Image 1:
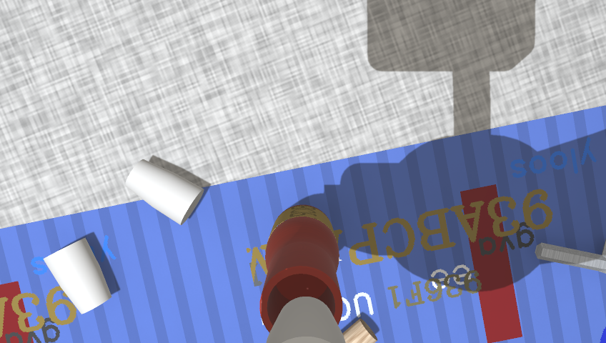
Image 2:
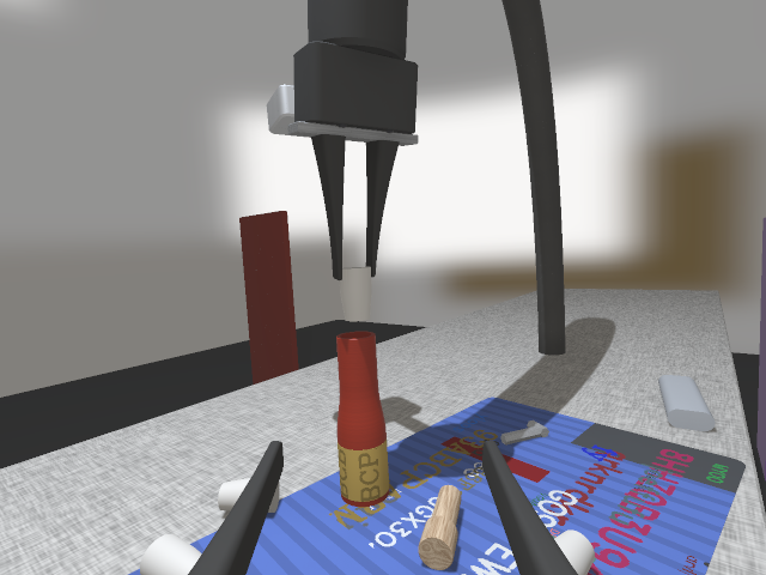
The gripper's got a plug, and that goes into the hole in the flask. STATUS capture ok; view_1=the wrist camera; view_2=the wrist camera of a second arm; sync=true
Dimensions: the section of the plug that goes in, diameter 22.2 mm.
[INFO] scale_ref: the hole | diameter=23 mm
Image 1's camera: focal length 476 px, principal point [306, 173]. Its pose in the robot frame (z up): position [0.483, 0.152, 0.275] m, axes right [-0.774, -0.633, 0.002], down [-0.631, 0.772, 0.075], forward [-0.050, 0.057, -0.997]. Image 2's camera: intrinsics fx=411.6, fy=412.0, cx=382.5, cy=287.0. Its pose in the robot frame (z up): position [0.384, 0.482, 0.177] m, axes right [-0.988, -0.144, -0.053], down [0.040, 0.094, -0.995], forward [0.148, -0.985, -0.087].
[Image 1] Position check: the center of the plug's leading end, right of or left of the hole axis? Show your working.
Tip at [305, 323], hole at [301, 307]
Gap along the axis ≈ 11.4 mm
Pushed straight in, it lands at [305, 310]
Its miss has a component of 4.5 px right
Scale that way ≈ 2.97 px/mm
Offset = 4.5 / 2.97 = 1.5 mm
Answer: right
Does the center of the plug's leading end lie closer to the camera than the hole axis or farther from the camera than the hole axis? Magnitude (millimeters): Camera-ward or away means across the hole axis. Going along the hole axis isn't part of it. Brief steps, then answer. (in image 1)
Image 1: tip at [305, 323], hole at [301, 307]
Image 2: tip at [357, 319], hole at [355, 335]
Let g be the gap along the axis, d the offset away from image 1's camera, and s the offset to the right in image 1
s ≈ 1.5 mm
In image 1 it looks 5.0 mm out along the axis: 0.34 g + 0.94 d - 0.01 s = 5.0
In image 2 it looks 11.1 mm out along the axis: 0.98 g - 0.18 d + 0.09 s = 11.1
Solving: g = 11.4 mm, d = 1.2 mm
Answer: 1.2 mm farther
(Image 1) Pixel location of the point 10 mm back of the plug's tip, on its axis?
[305, 337]
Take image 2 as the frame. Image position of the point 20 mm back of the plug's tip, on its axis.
[355, 291]
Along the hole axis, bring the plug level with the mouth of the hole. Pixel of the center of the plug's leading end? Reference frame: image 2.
[358, 334]
